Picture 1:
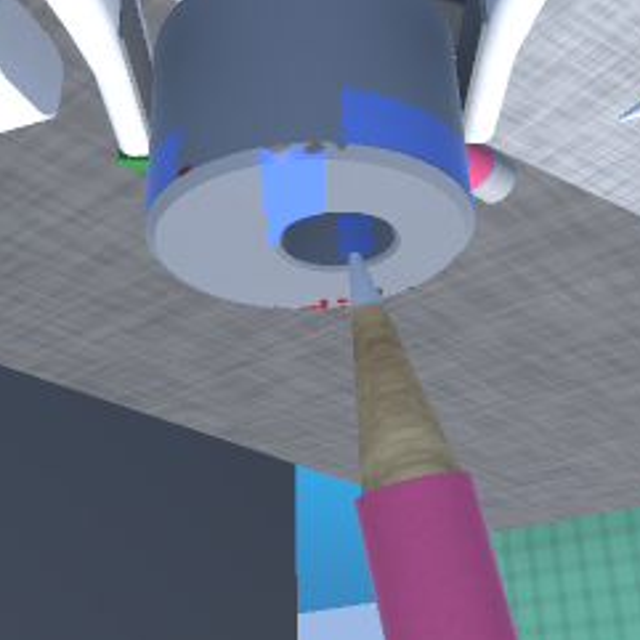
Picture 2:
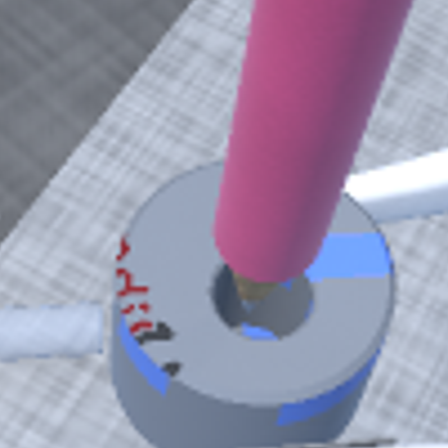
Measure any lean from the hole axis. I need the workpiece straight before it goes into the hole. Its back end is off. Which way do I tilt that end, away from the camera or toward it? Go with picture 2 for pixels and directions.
Away from the camera.
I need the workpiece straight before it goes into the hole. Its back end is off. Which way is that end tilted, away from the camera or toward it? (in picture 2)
Toward the camera.
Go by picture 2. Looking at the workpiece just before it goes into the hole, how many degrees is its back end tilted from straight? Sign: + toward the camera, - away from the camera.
+10°
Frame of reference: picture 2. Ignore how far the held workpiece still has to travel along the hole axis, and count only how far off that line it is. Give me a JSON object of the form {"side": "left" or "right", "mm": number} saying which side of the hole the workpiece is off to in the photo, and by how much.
{"side": "left", "mm": 1.8}
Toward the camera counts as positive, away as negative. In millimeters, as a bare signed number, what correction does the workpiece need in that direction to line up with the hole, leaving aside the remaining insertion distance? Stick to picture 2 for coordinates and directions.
-2.8
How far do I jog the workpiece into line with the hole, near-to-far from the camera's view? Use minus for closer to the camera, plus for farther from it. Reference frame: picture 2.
+2.8 mm
